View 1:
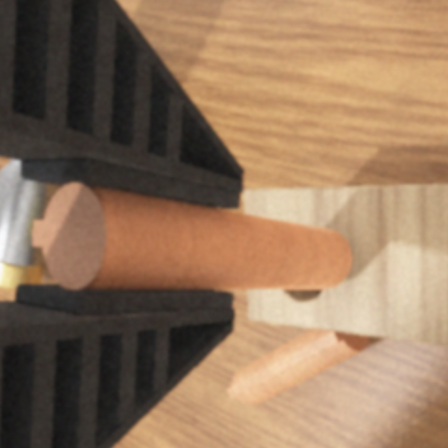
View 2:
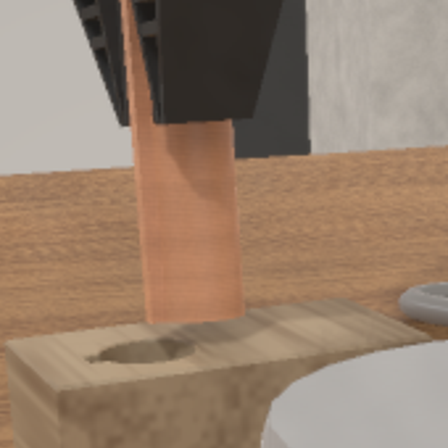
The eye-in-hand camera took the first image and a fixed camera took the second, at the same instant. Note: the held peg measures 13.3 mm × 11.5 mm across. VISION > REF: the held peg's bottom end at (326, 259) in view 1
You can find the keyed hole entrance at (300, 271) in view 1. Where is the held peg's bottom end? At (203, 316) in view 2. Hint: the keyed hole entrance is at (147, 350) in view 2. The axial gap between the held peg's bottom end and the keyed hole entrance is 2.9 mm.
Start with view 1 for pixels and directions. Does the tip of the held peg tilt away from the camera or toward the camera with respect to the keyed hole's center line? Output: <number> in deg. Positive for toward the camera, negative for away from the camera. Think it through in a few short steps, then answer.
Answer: If it were straight, the held peg would be seen about 39° from end-on
It's seen about 38° from end-on
Its tail end leans 39 - 38 = 1° toward the camera, so its tip points away from the camera
Final answer: -1

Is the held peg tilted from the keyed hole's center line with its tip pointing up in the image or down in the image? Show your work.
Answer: Tip at (326, 259)
30 mm back along its center line: (185, 246)
If it were straight, that would be at (183, 269)
The difference has a component of 22.4 px up in the image
At about 7.51 px/mm, that's 22.4 / 7.51 = 3.0 mm
Its tail end leans asin(3.0 / 30) = 6° that way, so its tip points down in the image
Final answer: Down

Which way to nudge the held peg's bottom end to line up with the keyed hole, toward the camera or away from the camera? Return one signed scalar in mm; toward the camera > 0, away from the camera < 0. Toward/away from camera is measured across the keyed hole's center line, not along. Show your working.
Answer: View 1: tip at (326, 259), keyed hole at (300, 271)
View 2: tip at (203, 316), keyed hole at (147, 350)
Let g be the gap along the axis, d the offset away from view 1's camera, and s the offset downward in view 1
s ≈ -1.9 mm
In view 1 it looks -5.0 mm out along the axis: 0.67 g + 0.75 d + 0.01 s = -5.0
In view 2 it looks 4.1 mm out along the axis: 0.97 g - 0.09 d - 0.22 s = 4.1
Solving: g = 2.9 mm, d = -9.3 mm
Final answer: -9.3

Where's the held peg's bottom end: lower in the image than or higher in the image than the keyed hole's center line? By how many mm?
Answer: Higher, 1.9 mm

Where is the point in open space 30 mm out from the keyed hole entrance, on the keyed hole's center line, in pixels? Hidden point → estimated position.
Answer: (161, 284)

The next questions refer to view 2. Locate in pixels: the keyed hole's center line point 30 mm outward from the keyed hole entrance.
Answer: (132, 121)

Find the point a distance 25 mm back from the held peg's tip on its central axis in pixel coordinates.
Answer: (189, 129)

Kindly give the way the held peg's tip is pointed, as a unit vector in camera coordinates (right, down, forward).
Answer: [0.07, 0.97, 0.22]

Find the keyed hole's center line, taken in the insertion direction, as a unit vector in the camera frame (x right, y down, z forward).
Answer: [0.05, 0.95, 0.32]

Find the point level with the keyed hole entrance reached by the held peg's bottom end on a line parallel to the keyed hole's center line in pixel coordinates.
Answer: (204, 337)

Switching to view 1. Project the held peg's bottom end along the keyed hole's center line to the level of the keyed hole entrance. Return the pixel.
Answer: (336, 258)
